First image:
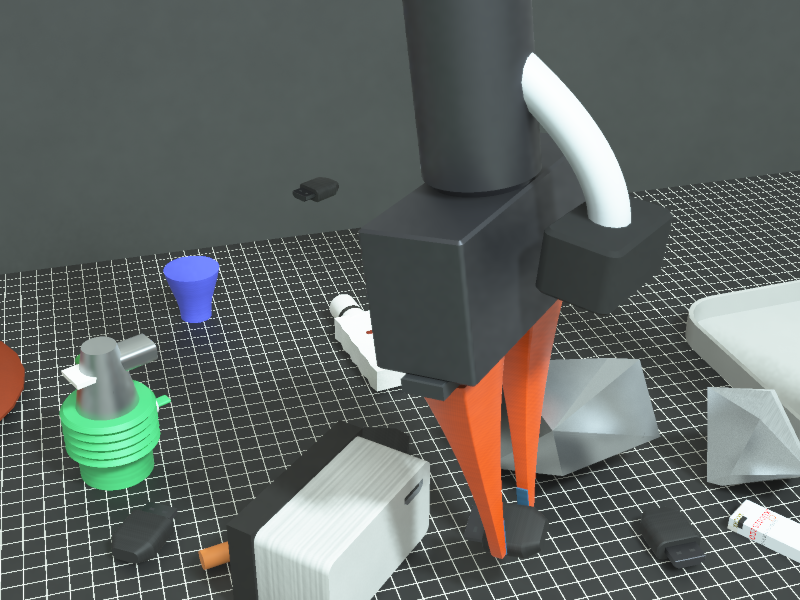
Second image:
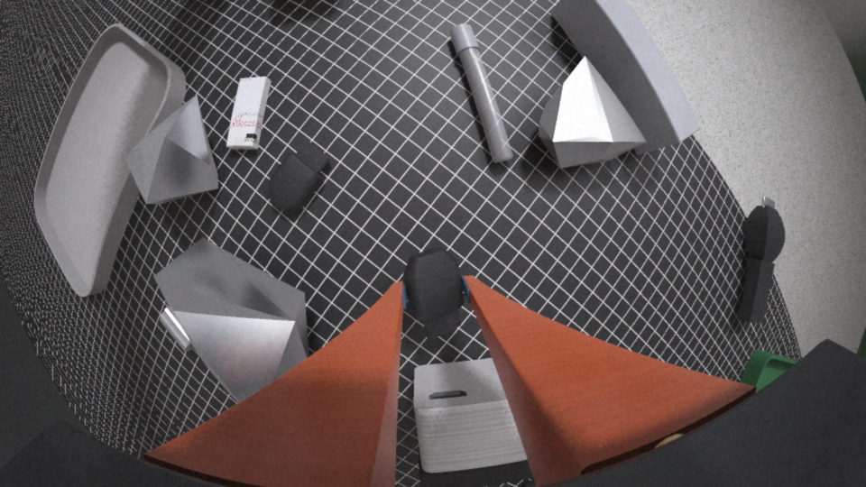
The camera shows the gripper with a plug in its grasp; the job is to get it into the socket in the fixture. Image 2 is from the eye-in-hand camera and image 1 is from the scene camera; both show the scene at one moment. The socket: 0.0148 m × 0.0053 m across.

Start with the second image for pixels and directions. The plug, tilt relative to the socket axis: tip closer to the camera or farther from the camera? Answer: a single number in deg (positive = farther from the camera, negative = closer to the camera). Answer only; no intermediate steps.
10
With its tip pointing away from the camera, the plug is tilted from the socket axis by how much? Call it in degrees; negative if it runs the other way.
10
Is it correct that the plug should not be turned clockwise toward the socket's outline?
No
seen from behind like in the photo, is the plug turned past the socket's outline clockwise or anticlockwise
anticlockwise
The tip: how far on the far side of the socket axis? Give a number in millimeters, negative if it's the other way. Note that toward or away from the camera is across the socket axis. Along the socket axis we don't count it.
4.4
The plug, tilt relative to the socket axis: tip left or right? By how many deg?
6° right
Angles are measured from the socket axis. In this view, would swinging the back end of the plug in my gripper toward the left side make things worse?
Yes
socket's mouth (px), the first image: (413, 493)
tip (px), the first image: (469, 523)
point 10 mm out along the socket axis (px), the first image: (435, 501)
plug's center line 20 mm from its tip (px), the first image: (516, 530)
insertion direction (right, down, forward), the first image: [-0.86, -0.25, 0.44]
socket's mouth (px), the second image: (447, 394)
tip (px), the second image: (442, 331)
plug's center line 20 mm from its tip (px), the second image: (433, 283)
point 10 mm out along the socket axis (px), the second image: (446, 372)
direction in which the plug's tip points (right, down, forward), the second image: [0.18, 0.95, 0.25]
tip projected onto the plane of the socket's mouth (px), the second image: (447, 389)
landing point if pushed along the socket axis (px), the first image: (413, 501)
